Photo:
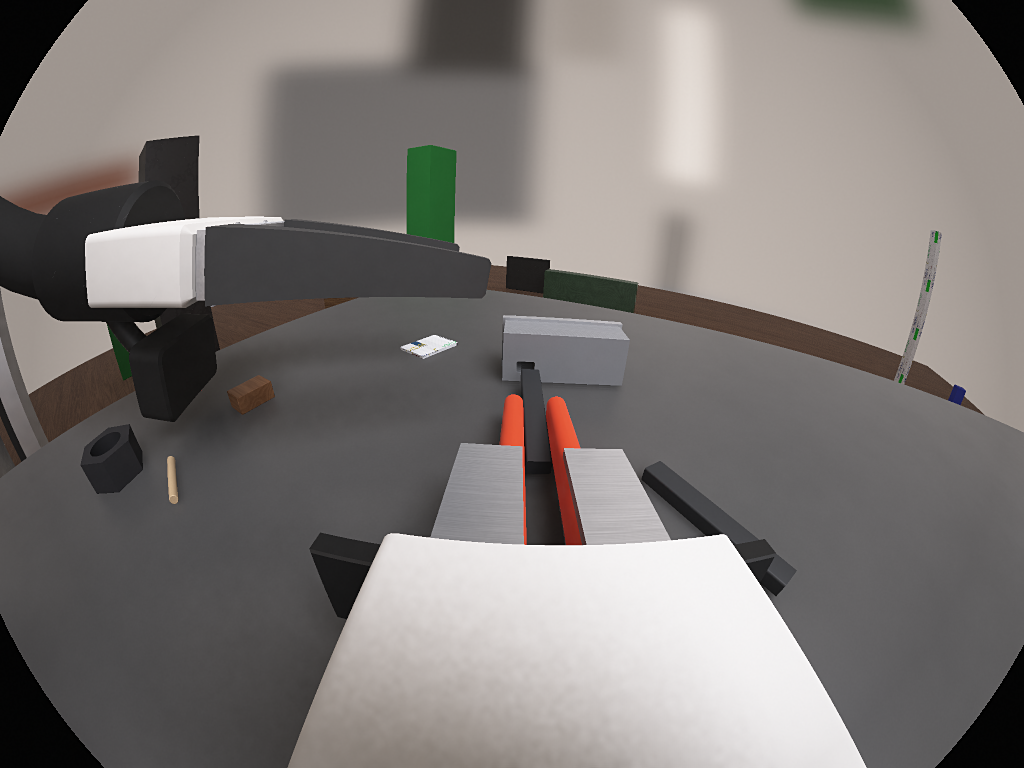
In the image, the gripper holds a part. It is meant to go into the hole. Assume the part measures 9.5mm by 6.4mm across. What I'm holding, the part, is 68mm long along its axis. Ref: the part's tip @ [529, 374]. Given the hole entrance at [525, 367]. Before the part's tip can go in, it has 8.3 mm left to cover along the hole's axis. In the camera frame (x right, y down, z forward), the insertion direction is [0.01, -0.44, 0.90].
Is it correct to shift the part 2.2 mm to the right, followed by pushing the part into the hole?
No. That move goes the wrong way. Swing the part's back end 4° nearer to the camera, pivoting on its tip. Shift the part 2.2 mm to the left. Then slide it straight in.
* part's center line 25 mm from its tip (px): [532, 401]
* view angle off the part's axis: 30°
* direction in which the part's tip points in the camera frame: [-0.02, -0.49, 0.87]
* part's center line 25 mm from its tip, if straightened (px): [530, 398]
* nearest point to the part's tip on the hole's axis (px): [525, 374]
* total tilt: 4°
